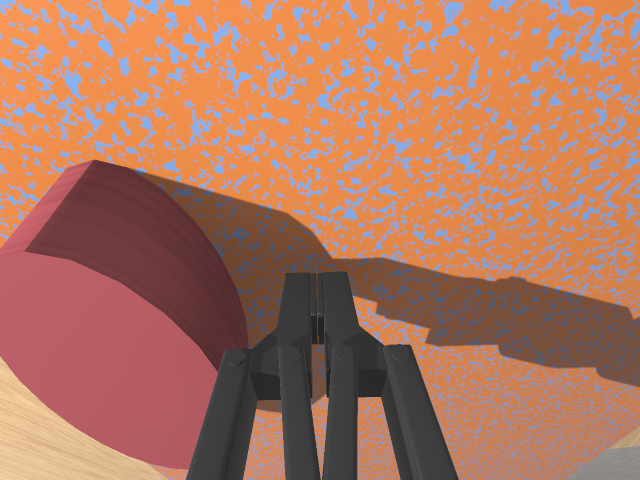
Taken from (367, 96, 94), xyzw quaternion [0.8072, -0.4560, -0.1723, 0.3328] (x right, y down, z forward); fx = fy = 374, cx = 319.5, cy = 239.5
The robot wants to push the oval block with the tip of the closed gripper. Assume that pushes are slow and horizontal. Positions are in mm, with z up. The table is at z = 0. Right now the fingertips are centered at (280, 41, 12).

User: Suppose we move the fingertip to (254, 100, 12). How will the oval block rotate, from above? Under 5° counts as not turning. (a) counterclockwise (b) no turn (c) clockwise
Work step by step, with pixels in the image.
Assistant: The push goes from (316, 288) to (122, 274).
In the image, it goes mostly left.
The center of mass is at (156, 358). Projected to the push's height, it's at (160, 344).
The push's line passes above the center of mass.
Pushing left, above the center of mass, turns it counterclockwise.
Answer: a
